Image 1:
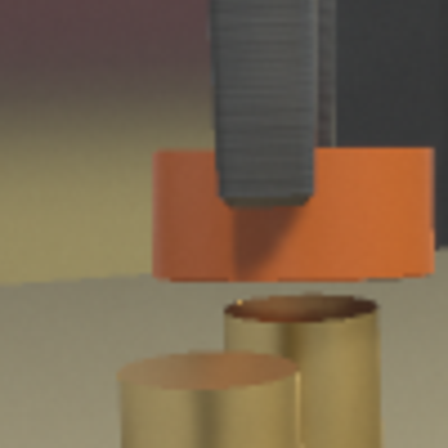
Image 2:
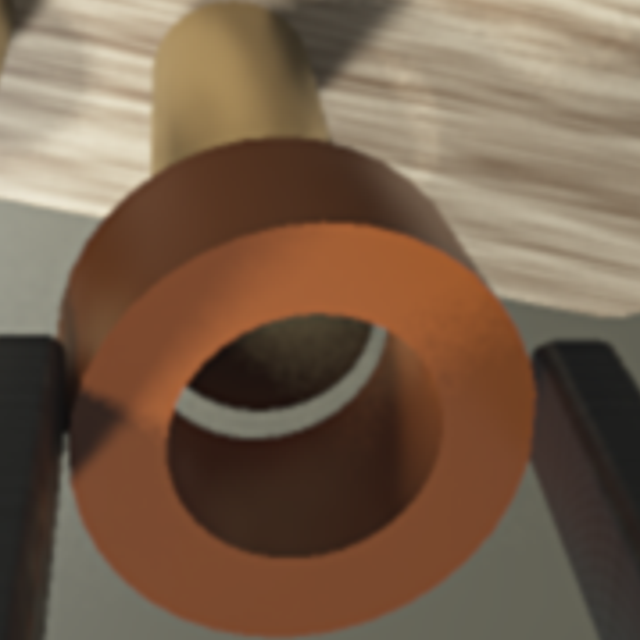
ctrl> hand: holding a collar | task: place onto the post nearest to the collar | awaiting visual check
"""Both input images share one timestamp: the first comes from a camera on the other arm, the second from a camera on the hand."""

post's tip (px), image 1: (301, 308)
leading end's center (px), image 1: (293, 276)
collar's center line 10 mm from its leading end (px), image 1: (292, 209)
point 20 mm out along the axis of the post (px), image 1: (297, 175)
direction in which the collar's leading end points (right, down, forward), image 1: [0.02, 1.00, -0.06]
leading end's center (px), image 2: (266, 328)
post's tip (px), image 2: (261, 312)
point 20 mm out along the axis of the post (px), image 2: (275, 424)
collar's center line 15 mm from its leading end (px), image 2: (297, 414)
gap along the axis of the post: 4.9 mm
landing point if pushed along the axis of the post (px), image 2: (263, 304)
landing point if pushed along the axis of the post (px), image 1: (294, 308)
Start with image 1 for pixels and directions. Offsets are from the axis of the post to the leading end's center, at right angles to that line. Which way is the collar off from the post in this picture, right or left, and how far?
Left, 1.0 mm
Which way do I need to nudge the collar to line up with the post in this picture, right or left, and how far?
Right, 1.0 mm
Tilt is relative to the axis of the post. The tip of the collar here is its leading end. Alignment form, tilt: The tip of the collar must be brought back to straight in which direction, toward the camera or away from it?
The tip must be brought back 7° away from the camera.
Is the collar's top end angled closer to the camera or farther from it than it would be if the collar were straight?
It's angled farther from the camera.
